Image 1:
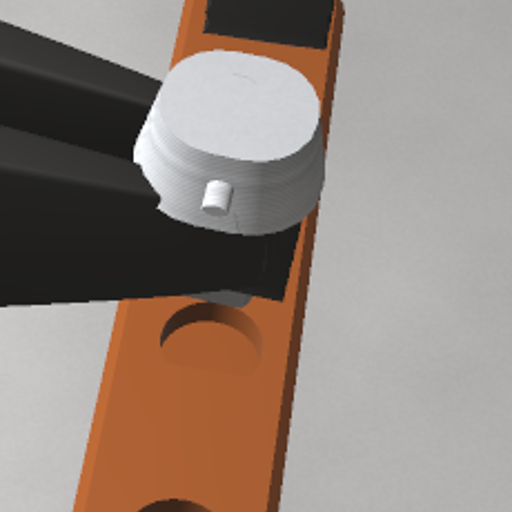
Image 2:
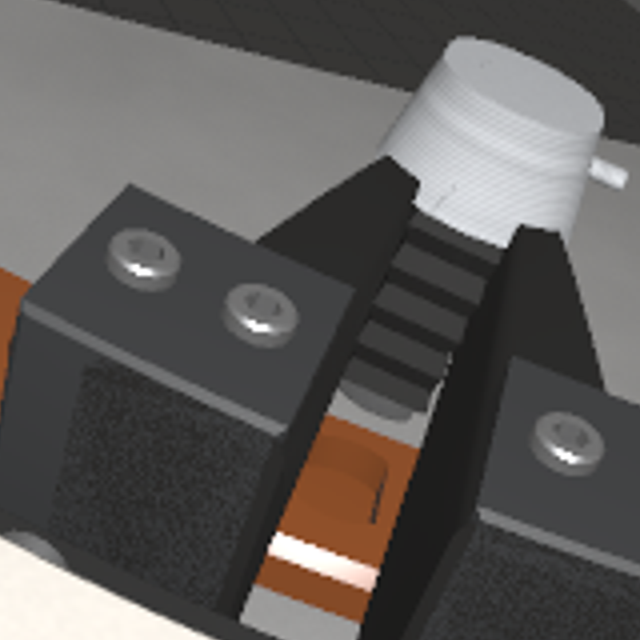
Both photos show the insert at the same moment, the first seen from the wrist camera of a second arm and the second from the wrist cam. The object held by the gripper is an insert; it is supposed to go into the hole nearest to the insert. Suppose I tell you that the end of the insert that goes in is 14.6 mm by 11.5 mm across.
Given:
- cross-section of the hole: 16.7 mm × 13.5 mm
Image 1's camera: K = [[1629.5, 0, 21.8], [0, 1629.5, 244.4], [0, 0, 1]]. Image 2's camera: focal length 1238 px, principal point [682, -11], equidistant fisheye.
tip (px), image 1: [209, 279]
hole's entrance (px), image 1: [211, 343]
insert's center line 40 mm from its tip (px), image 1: [238, 110]
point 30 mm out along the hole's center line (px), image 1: [228, 228]
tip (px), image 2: [383, 384]
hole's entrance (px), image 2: [343, 478]
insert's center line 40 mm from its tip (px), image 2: [520, 94]
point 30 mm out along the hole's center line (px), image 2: [422, 289]
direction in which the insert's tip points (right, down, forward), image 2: [-0.45, 0.88, 0.16]
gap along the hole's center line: 17.0 mm
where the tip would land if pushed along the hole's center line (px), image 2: [341, 486]
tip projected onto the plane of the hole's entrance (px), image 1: [200, 342]
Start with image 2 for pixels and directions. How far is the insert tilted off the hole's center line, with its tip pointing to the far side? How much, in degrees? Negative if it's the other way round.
-1
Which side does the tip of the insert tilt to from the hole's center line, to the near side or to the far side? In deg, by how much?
near side, 1°
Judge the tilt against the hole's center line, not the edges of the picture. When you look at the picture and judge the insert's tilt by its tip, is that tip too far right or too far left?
The tip is too far left.
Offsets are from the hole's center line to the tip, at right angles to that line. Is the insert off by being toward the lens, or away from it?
Toward the lens, 1.8 mm.
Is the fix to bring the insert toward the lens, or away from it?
Away from the lens, 1.8 mm.
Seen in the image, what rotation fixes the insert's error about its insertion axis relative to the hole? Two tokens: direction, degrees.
anticlockwise 3
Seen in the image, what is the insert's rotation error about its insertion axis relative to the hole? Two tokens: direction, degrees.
clockwise 3
